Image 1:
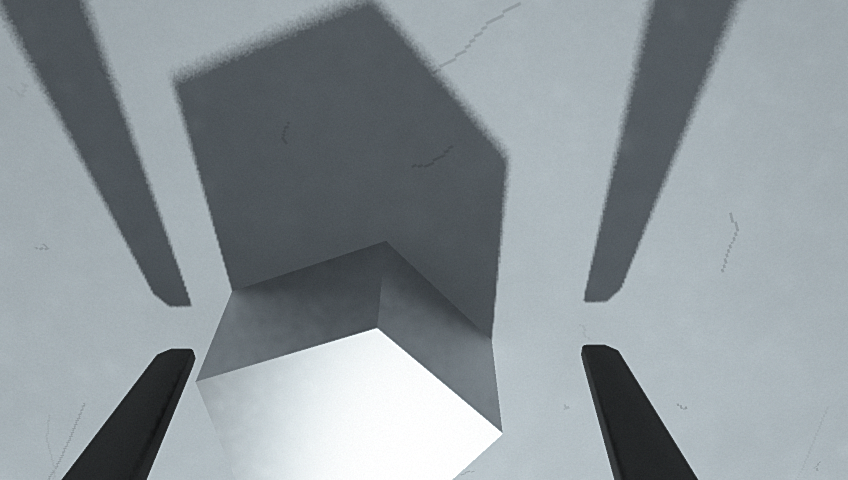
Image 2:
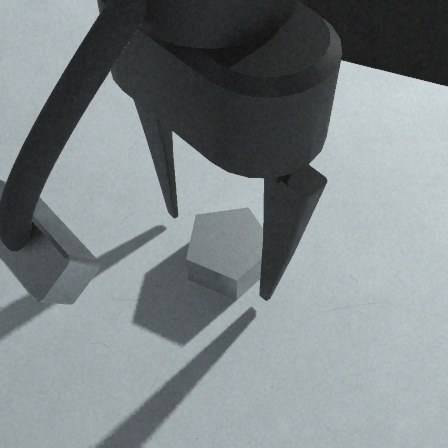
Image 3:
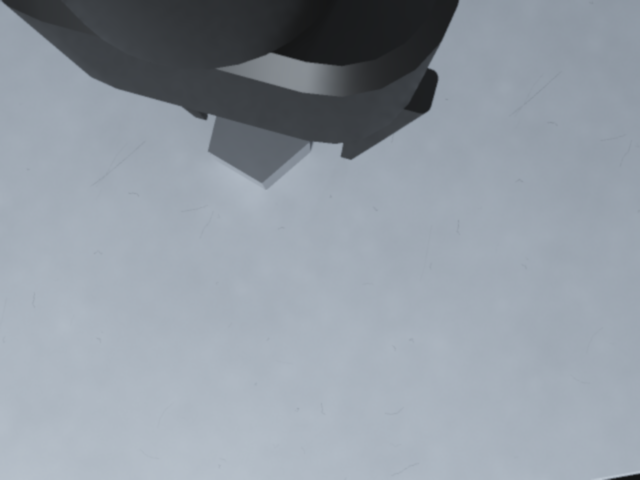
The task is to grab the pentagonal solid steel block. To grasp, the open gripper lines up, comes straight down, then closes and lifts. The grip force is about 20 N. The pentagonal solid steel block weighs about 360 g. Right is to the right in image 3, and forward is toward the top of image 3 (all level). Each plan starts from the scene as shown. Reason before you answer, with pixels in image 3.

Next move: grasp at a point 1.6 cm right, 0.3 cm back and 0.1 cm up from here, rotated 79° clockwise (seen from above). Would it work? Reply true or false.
Open fingertips: (296, 210) and (307, 73)
Their height above the table: 0.6 cm
Way in: clear.
The fingers overlap it by 1.7 cm from their tips.
They meet a corner or a slope.
That's too steep for friction to hold.
Answer: false

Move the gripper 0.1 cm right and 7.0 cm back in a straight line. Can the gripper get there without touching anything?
Path of the gripper's tip: (274, 136) to (275, 258)
Height above the table: 0.6 cm to 0.6 cm
Nothing is in the way.
Answer: Yes
